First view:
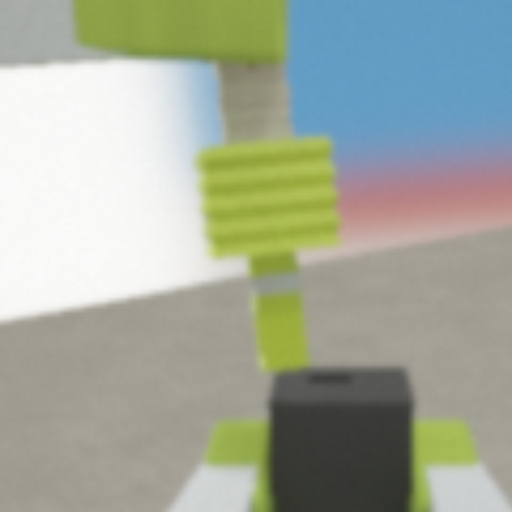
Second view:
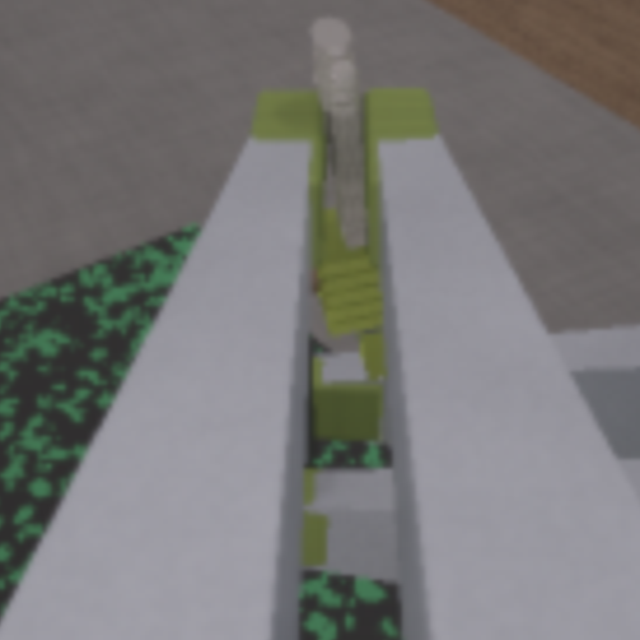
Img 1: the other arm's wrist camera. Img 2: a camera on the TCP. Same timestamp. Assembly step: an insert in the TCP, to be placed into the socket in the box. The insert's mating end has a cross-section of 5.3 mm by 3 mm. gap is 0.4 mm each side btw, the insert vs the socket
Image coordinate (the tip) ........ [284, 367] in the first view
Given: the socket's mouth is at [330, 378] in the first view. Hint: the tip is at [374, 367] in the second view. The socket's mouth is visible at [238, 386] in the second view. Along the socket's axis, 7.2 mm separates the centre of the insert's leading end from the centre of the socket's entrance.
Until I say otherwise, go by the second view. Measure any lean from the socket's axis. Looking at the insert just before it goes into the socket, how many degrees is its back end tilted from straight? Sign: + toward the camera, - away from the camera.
+5°
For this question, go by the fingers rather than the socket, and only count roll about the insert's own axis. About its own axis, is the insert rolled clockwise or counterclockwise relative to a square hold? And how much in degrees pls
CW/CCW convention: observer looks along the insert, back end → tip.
Unclear from this view: somewhere between 3 degrees clockwise and 29 degrees counterclockwise. I'd look again from closer, or from another side.
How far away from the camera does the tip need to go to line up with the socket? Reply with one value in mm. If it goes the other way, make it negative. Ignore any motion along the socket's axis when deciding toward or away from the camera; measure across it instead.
7
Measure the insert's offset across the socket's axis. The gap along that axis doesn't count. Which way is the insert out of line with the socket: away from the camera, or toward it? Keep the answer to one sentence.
It is out of line toward the camera.
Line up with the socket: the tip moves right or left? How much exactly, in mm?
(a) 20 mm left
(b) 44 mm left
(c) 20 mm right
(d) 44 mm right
a
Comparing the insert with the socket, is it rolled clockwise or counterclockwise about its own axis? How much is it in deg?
Can't tell exactly from this view: probably between 8 degrees counterclockwise and 40 degrees counterclockwise. I'd look again from closer, or from another side.
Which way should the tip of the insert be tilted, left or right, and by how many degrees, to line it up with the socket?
Left, 5 degrees
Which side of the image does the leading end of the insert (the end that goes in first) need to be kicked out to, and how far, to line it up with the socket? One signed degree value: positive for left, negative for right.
5°
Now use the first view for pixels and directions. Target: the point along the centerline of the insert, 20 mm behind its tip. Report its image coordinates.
[263, 188]
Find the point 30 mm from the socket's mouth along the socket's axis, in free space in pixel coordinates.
[329, 150]
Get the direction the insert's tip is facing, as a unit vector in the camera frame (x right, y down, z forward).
[0.10, 0.97, 0.24]
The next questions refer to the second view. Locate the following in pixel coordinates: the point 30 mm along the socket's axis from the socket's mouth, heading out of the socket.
[225, 215]
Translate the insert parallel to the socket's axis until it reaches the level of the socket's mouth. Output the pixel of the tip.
[375, 407]
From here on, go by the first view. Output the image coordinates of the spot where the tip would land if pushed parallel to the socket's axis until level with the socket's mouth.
[285, 427]
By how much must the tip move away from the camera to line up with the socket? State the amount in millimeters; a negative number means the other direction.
21
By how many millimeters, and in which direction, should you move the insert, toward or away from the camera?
21 mm away from the camera
